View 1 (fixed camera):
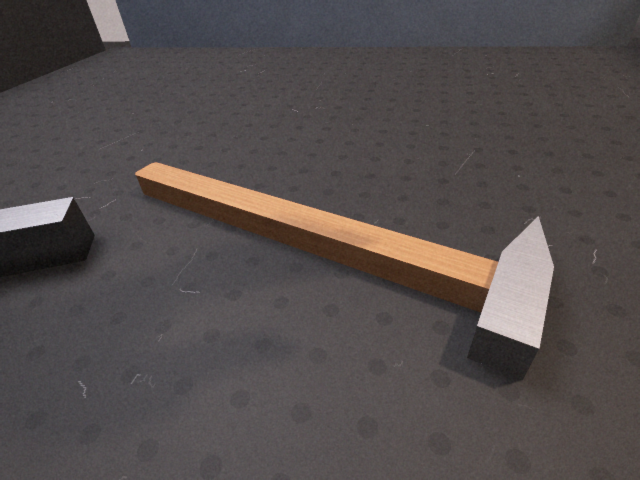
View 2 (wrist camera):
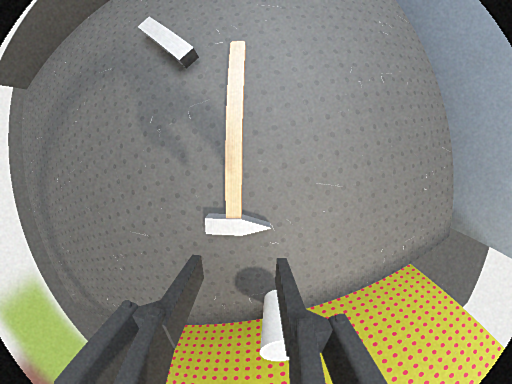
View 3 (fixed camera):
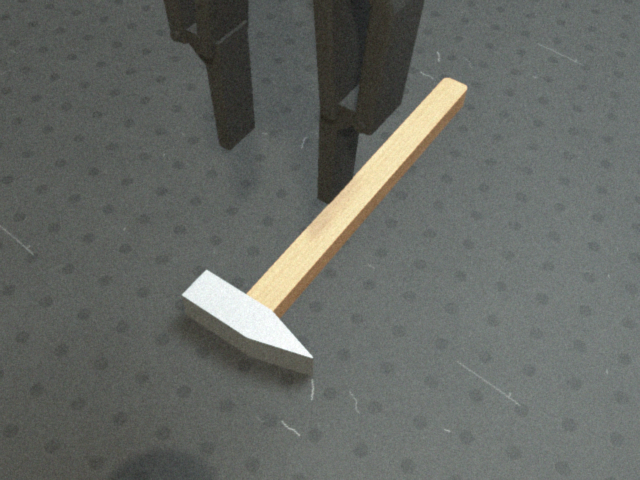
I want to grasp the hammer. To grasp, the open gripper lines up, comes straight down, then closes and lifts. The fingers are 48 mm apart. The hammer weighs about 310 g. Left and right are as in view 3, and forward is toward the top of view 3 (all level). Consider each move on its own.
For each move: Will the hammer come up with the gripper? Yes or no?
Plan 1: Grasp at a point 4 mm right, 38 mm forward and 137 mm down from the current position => Yes
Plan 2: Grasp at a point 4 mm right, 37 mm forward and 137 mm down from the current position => Yes
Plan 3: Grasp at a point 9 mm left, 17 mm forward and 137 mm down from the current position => Yes
